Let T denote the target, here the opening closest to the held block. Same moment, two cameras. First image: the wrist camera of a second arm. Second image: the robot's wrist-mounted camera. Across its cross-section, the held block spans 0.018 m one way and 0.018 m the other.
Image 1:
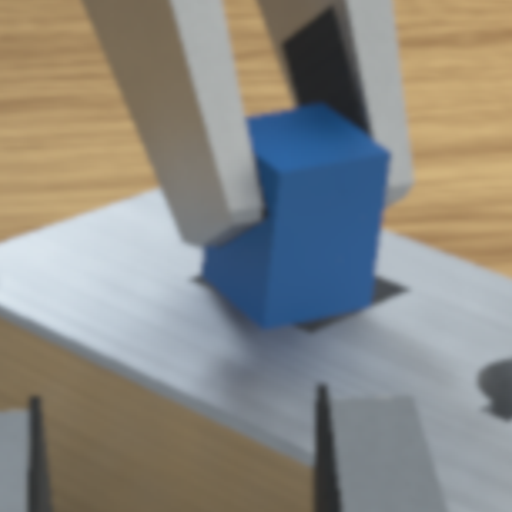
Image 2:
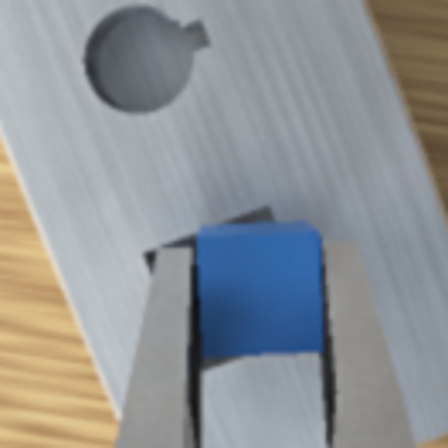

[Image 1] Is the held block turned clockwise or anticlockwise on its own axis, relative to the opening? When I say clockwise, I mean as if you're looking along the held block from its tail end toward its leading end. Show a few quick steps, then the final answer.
Across its leading end, its midline runs from (231, 302) to (337, 280)
Matched to the opening, that would run from (244, 310) to (324, 272)
So it's rolled about 19° clockwise
So: clockwise
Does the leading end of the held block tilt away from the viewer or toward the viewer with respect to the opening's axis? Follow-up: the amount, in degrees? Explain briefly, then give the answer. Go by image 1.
If it were straight, the held block would be seen about 66° from end-on
It's seen about 62° from end-on
Its tail end leans 66 - 62 = 4° toward the viewer, so its leading end points away from the viewer
So: away, 4°
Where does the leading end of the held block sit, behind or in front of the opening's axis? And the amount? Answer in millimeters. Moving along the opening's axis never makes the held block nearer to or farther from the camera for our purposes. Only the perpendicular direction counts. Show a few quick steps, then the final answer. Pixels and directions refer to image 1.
Leading end at (284, 291), opening at (299, 284)
Gap along the axis ≈ 0.9 mm
Pushed straight in, it lands at (284, 296)
Its miss has a component of 13.8 px toward the viewer
Scale that way ≈ 2.8 px/mm
Offset = 13.8 / 2.8 = 4.9 mm
So: in front, 4.9 mm
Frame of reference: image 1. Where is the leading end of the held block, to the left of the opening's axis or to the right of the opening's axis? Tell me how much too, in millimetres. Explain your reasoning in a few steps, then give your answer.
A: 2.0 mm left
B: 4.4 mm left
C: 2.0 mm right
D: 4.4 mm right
Leading end at (284, 291), opening at (299, 284)
Gap along the axis ≈ 0.9 mm
Pushed straight in, it lands at (284, 296)
Its miss has a component of 14.0 px to the left
Scale that way ≈ 6.86 px/mm
Offset = 14.0 / 6.86 = 2.0 mm
So: A
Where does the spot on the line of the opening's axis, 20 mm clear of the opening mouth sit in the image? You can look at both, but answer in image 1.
(313, 158)
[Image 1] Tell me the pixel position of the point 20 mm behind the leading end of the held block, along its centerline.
(298, 166)
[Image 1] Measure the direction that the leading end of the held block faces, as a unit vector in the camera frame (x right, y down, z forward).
[-0.04, 0.84, 0.53]
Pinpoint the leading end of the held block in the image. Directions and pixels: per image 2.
(255, 275)
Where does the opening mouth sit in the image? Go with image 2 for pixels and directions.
(230, 291)
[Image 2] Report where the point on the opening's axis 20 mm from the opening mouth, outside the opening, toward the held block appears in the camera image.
(227, 316)
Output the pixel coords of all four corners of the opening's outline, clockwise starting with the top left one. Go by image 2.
(142, 253), (269, 204), (317, 330), (192, 376)
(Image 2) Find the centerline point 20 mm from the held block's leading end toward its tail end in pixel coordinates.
(259, 291)
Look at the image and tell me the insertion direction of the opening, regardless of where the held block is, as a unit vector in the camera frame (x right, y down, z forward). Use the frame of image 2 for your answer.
[0.06, -0.16, 0.99]
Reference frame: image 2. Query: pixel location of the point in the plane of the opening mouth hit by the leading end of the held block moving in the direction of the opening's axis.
(255, 274)
